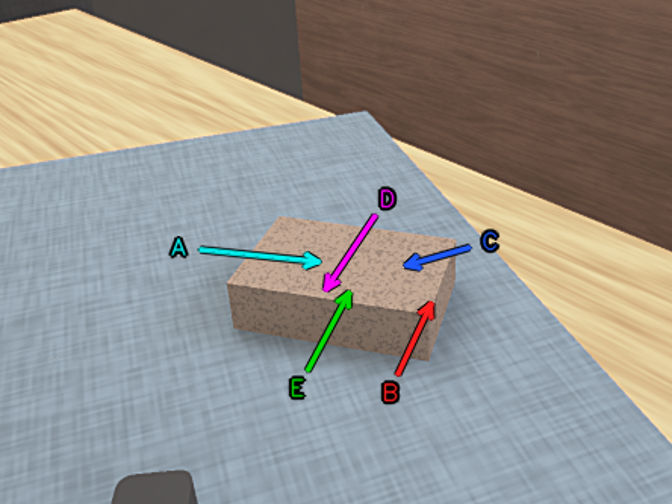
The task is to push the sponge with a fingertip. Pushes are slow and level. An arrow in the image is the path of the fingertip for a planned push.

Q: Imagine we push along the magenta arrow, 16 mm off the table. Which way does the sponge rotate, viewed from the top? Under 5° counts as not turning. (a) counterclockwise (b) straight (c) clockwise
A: a
